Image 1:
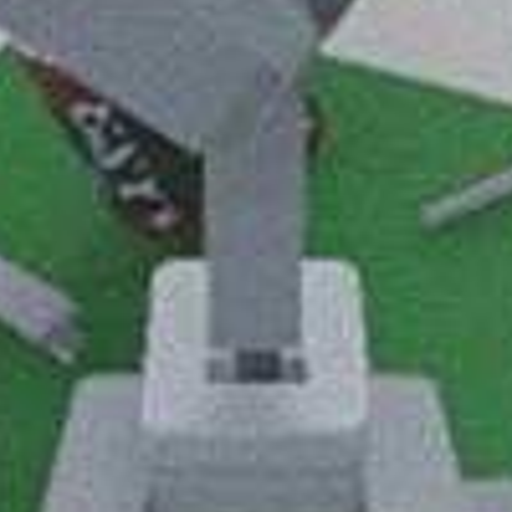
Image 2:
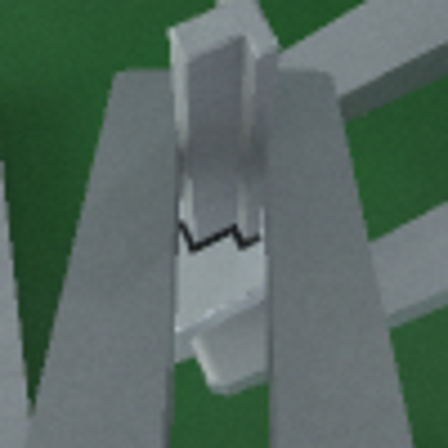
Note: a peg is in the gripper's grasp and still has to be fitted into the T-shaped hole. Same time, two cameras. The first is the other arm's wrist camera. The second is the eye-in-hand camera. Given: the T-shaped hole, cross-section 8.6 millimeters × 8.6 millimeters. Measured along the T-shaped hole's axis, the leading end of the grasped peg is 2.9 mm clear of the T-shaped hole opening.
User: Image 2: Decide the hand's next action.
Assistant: It's lined up and straight, so guide it straight in.

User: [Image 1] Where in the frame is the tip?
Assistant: (254, 322)

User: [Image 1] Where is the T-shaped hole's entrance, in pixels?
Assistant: (256, 346)

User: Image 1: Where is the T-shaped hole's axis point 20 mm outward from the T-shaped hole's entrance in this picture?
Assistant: (256, 154)

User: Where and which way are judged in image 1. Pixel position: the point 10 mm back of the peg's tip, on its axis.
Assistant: (254, 227)

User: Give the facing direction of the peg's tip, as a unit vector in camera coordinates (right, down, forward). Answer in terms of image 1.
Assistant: [0.00, 0.86, 0.52]

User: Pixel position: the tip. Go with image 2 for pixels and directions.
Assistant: (218, 218)

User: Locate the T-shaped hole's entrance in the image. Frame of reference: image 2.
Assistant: (216, 223)

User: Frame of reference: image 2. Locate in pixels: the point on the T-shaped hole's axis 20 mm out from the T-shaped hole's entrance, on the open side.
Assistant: (216, 180)

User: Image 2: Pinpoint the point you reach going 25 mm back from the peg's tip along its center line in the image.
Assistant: (218, 162)

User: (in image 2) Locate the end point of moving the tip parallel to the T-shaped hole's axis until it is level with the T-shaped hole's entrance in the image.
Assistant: (218, 223)

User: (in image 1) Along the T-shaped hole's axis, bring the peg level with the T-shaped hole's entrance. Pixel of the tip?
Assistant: (254, 348)

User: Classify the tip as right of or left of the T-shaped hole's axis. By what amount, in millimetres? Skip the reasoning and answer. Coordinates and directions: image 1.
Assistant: left, 0.2 mm
